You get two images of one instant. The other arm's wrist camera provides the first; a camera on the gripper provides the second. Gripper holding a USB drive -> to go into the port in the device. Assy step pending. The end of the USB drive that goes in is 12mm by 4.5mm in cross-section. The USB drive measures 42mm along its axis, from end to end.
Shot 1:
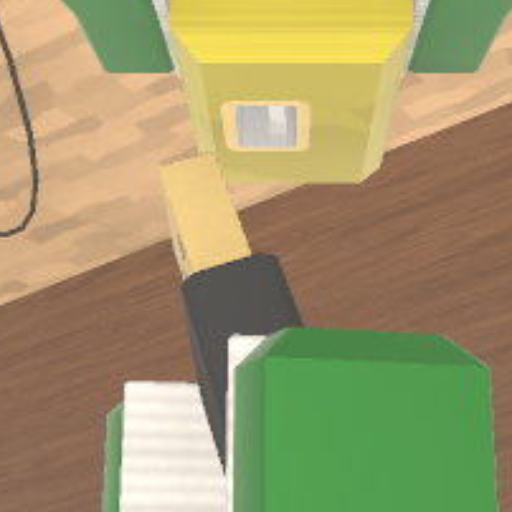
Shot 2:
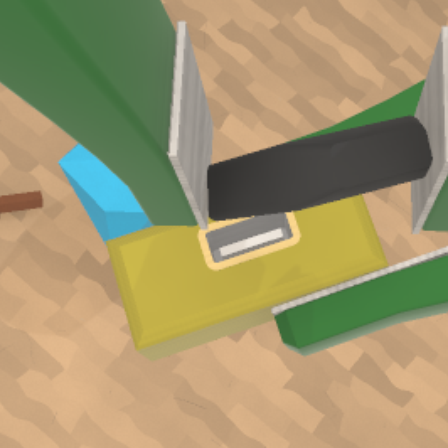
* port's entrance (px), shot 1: [266, 127]
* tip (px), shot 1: [192, 200]
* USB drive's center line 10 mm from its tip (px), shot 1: [227, 303]
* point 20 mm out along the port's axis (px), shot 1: [264, 376]
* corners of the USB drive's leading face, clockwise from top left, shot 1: [157, 164], [213, 148], [224, 233], [173, 248]
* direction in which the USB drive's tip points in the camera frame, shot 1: [-0.31, -0.68, 0.66]
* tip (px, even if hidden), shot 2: [233, 187]
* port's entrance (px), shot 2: [249, 235]
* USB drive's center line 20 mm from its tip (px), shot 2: [292, 175]
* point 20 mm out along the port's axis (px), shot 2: [240, 198]
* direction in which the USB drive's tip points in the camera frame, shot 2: [-0.44, 0.09, 0.90]
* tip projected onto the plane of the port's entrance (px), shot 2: [236, 199]
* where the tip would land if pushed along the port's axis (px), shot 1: [194, 127]
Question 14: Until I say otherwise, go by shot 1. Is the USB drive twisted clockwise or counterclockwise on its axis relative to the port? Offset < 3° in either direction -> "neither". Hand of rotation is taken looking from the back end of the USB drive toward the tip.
neither
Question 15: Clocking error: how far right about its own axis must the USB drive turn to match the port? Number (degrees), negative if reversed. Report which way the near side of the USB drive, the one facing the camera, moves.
-1
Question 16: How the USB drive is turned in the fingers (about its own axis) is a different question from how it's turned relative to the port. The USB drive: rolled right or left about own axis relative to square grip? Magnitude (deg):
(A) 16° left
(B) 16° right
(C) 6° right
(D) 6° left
A
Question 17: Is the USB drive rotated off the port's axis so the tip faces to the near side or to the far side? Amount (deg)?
23° to the far side
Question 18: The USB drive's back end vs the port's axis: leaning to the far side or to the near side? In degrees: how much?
23° to the near side
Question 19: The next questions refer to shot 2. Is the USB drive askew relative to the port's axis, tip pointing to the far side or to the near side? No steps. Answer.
far side
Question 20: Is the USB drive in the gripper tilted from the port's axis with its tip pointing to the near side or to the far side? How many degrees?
18° to the far side
